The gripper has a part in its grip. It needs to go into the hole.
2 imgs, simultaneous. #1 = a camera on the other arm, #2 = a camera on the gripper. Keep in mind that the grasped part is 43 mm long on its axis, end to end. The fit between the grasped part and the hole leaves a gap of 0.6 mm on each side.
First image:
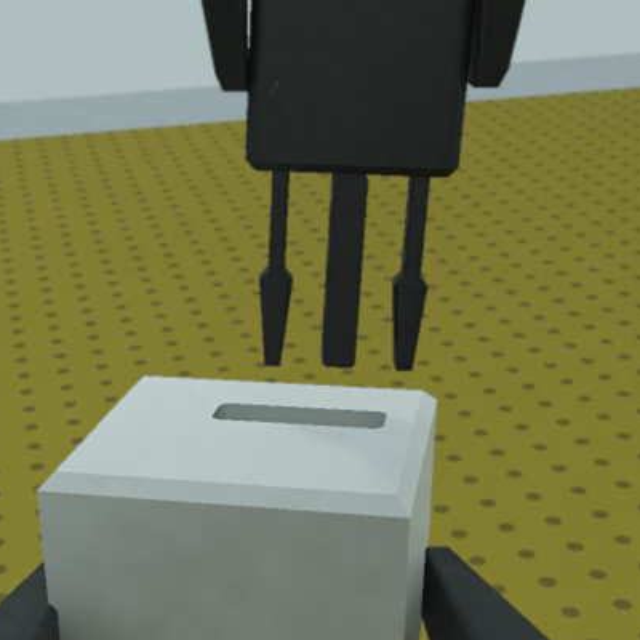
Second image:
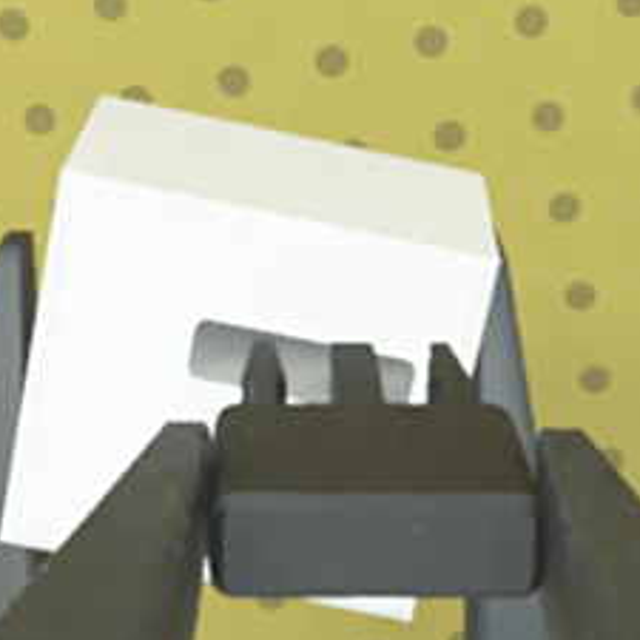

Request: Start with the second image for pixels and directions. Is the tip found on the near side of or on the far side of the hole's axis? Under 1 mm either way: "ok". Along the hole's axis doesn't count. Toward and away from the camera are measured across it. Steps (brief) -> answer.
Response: The second image: tip at [351, 366], hole at [301, 369]
The first image: tip at [337, 363], hole at [299, 415]
Let g be the gap along the axis, d the offset away from the second image's camera, and s the offset to the right in the second image
s ≈ 4.3 mm
In the second image it looks -0.6 mm out along the axis: 0.34 g + 0.94 d - 0.03 s = -0.6
In the first image it looks 5.9 mm out along the axis: 0.94 g - 0.34 d - 0.01 s = 5.9
Solving: g = 5.4 mm, d = -2.5 mm
Final answer: near side
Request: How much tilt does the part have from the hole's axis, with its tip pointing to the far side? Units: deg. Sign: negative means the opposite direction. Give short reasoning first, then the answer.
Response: Tip at [351, 366]
30 mm back along its center line: [368, 485]
If it were straight, that would be at [348, 504]
The difference has a component of 20.0 px to the near side
At about 12.67 px/mm, that's 20.0 / 12.67 = 1.6 mm
Its tail end leans asin(1.6 / 30) = 3° that way, so its tip points to the far side
Final answer: 3
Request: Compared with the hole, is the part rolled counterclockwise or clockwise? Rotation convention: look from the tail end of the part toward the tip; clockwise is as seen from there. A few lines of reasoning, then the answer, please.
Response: Across its tip, its midline runs from [252, 365] to [449, 367]
Matched to the hole, that would run from [254, 347] to [447, 384]
So it's rolled about 11° counterclockwise
Final answer: counterclockwise
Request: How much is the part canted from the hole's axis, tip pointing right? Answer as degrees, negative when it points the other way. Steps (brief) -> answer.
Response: Tip at [351, 366]
30 mm back along its center line: [368, 485]
If it were straight, that would be at [348, 504]
The difference has a component of 19.4 px right
At about 13.76 px/mm, that's 19.4 / 13.76 = 1.4 mm
Its tail end leans asin(1.4 / 30) = 3° that way, so its tip points left
Final answer: -3
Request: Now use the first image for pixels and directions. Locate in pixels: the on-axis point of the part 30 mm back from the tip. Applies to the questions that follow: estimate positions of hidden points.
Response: [356, 84]
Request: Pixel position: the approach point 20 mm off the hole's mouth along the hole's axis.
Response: [300, 240]
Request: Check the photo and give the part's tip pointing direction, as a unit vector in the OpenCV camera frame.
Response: [-0.03, 0.91, 0.41]
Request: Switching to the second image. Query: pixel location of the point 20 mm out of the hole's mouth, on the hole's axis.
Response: [294, 453]
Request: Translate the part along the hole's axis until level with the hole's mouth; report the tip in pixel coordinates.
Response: [351, 345]
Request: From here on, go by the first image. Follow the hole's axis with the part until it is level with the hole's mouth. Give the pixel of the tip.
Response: [336, 408]
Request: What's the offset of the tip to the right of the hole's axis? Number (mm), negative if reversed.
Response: 4.3
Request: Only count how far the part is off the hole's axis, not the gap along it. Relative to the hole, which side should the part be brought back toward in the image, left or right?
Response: Left
